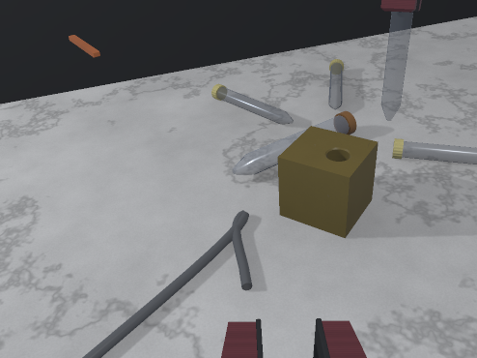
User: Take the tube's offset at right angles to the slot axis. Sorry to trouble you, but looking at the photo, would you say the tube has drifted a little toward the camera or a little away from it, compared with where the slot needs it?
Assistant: away
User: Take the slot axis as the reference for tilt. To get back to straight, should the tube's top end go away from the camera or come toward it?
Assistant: Toward
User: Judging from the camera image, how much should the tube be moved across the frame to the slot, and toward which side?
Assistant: 23.9 mm toward the left
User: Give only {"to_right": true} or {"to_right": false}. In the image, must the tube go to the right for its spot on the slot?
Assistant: {"to_right": false}
